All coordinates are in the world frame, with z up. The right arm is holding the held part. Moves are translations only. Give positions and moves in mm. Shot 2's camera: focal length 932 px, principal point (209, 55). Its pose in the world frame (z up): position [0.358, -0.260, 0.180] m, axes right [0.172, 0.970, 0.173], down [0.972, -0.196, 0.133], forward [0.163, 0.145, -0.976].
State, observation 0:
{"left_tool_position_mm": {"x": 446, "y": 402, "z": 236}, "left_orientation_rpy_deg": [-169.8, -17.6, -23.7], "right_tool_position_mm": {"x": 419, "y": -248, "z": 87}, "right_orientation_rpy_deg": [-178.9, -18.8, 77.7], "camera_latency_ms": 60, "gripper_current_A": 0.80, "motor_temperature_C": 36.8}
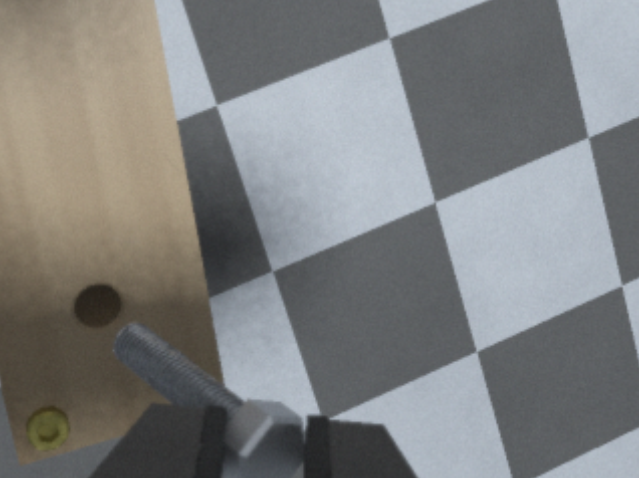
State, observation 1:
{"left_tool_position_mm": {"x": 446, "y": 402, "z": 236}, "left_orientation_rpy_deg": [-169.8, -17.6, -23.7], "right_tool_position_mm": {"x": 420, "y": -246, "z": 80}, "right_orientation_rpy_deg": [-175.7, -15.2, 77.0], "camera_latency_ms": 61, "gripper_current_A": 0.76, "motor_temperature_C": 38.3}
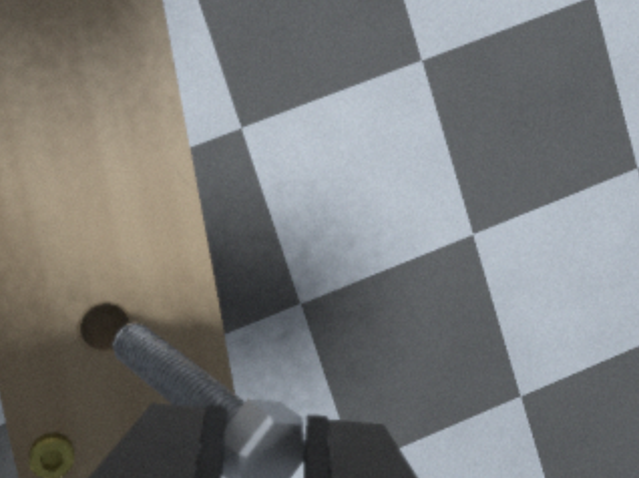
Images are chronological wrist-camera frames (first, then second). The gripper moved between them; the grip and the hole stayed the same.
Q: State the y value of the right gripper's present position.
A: -246
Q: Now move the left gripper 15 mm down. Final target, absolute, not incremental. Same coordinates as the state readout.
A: {"x": 446, "y": 402, "z": 221}
